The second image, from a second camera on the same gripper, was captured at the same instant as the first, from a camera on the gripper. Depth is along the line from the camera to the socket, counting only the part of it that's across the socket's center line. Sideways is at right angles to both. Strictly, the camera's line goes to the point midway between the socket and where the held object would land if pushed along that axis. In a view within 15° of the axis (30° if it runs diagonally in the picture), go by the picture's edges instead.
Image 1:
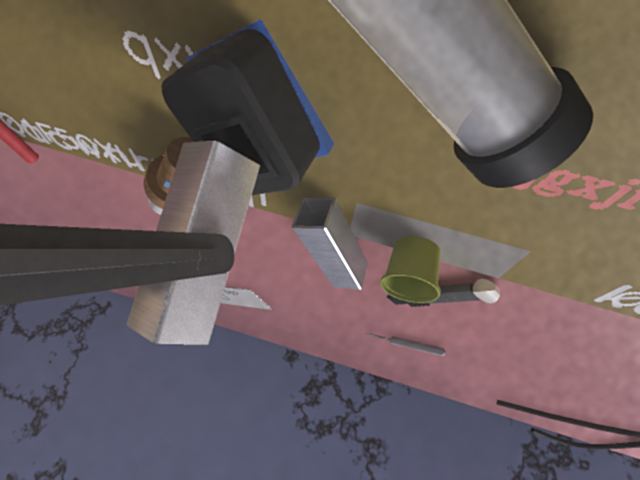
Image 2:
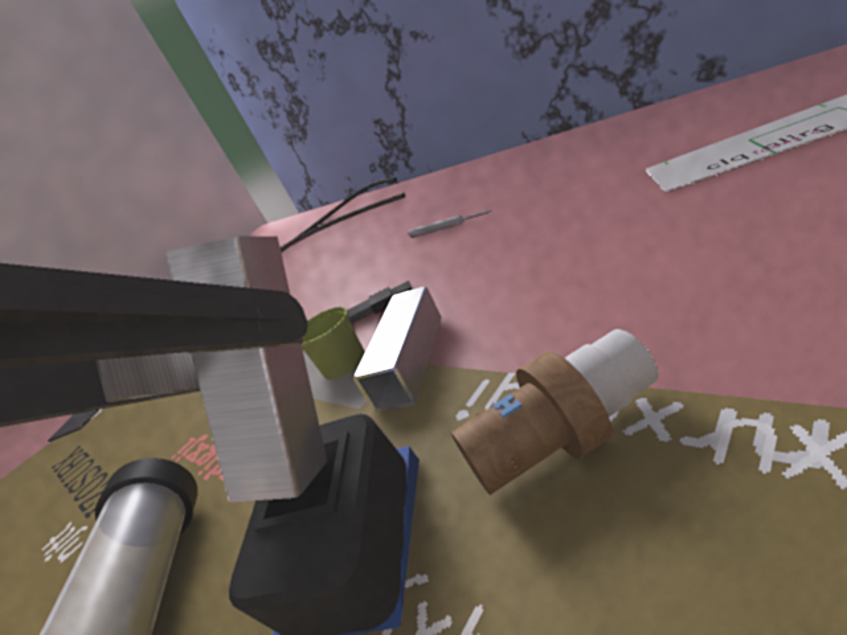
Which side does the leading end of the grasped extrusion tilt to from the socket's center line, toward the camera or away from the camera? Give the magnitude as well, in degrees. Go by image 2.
toward, 12°
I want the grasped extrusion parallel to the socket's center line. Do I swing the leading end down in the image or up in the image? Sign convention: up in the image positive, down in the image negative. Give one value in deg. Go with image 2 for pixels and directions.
29
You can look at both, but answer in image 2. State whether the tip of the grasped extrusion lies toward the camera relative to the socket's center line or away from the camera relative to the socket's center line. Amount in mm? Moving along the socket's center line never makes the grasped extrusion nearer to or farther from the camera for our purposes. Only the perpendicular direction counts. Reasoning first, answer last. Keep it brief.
Image 2: leading end at [280, 479], socket at [302, 478]
Image 1: leading end at [222, 154], socket at [235, 154]
Let g be the gap along the axis, d the offset away from image 2's camera, and s the offset downward in image 2
s ≈ 4.0 mm
In image 2 it looks 4.1 mm out along the axis: 0.77 g + 0.64 d - 0.01 s = 4.1
In image 1 it looks -3.2 mm across the axis (right is positive): 0.91 d - 0.41 s = -3.2
Solving: g = 6.8 mm, d = -1.7 mm
Answer: toward, 1.7 mm
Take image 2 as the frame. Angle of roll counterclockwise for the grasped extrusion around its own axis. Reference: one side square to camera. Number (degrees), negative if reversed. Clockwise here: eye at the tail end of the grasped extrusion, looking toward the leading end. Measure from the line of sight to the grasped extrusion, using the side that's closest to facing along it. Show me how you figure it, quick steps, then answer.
Across its leading end, its midline runs from [247, 482] to [314, 476]
Square to the camera, that would run from [241, 492] to [317, 467]
So it's rolled about 32° clockwise
Answer: -32
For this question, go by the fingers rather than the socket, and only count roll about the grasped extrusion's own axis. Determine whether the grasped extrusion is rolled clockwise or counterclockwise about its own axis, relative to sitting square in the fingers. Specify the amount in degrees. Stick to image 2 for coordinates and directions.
counterclockwise, 10°
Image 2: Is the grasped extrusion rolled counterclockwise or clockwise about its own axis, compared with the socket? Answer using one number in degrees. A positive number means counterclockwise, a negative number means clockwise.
0
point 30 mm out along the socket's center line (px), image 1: [188, 209]
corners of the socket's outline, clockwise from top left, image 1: [200, 135], [239, 123], [270, 172], [231, 179]
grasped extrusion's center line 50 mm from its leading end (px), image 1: [179, 295]
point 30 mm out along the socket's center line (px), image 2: [234, 413]
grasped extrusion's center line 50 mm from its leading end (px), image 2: [236, 295]
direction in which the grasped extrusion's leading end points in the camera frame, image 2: [0.18, 0.97, 0.14]
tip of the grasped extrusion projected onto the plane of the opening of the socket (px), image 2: [294, 492]
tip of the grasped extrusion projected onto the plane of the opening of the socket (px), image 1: [231, 143]
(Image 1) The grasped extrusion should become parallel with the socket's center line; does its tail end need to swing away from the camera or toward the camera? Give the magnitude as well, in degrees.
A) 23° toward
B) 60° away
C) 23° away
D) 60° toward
A
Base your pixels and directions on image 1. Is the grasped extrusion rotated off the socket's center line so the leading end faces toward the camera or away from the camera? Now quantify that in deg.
toward, 23°
